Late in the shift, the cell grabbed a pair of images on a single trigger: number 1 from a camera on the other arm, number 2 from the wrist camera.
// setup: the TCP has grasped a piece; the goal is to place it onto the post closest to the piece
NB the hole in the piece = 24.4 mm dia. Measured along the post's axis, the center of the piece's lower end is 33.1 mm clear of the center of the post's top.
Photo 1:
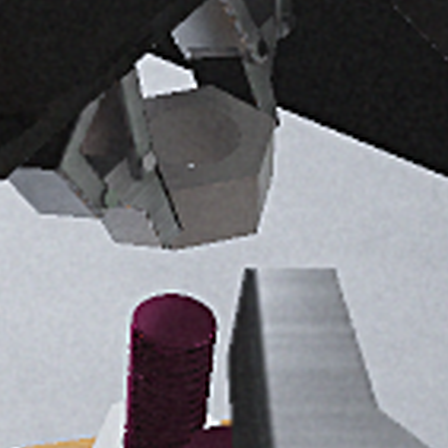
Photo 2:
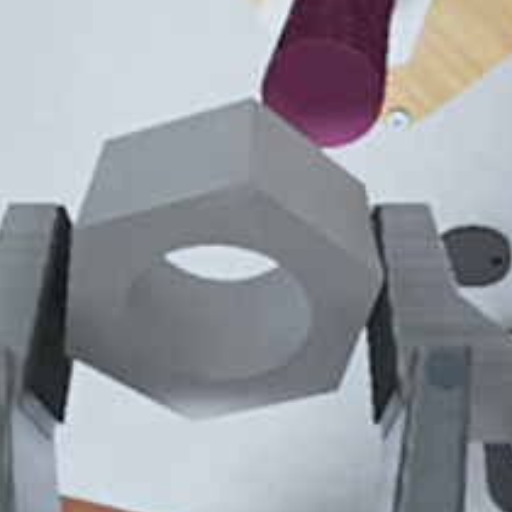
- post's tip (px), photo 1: (174, 317)
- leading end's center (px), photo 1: (192, 195)
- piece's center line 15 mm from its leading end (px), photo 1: (192, 151)
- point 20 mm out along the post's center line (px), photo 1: (179, 258)
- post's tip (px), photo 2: (320, 99)
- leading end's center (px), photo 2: (225, 220)
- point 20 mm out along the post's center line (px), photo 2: (306, 159)
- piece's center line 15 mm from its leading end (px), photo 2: (219, 288)
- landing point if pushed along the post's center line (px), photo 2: (264, 111)
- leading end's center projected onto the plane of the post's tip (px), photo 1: (183, 293)
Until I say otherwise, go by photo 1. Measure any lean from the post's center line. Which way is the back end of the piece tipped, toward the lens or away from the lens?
Toward the lens
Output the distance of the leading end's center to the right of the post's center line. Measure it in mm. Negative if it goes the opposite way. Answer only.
1.9
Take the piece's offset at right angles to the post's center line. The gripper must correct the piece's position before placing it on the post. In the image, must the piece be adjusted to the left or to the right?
To the left
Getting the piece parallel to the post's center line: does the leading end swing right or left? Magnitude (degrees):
4 degrees left
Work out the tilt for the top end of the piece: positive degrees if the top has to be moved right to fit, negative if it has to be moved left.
+4°
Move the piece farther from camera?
No
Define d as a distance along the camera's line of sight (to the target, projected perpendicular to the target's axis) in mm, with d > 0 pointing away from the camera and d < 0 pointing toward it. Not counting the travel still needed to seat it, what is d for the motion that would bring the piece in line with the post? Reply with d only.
-11.2
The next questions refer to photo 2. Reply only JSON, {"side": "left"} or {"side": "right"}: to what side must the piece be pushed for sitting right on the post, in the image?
{"side": "right"}
